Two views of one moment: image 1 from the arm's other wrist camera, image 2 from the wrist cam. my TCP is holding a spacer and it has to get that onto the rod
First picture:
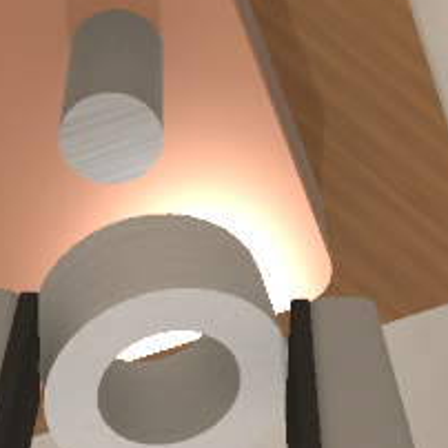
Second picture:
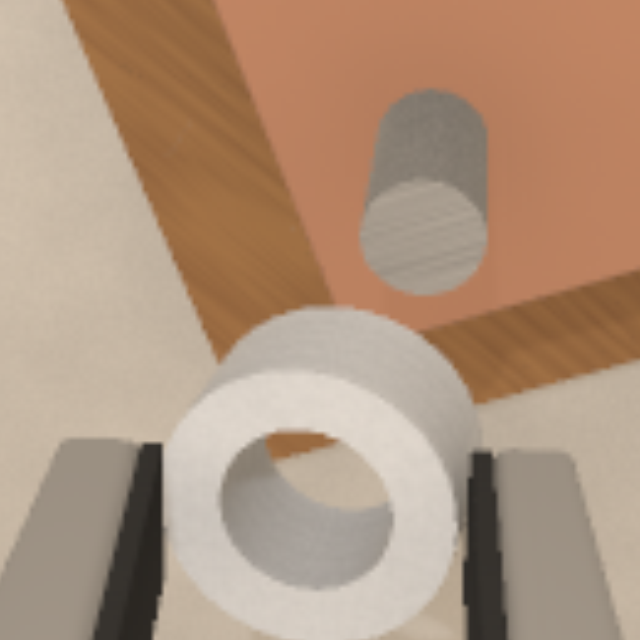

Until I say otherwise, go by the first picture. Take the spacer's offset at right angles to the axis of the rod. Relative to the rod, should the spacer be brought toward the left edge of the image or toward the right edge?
It should be brought toward the left edge.
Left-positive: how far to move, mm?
5.2 mm
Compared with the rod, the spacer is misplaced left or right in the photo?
Right
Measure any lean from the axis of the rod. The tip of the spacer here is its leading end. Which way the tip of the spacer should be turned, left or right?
It should be turned to the right.
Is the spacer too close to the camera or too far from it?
Too close
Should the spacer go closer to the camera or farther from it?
Farther
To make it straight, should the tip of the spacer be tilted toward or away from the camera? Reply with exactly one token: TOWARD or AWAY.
AWAY
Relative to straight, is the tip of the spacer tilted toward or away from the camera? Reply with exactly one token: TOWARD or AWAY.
TOWARD
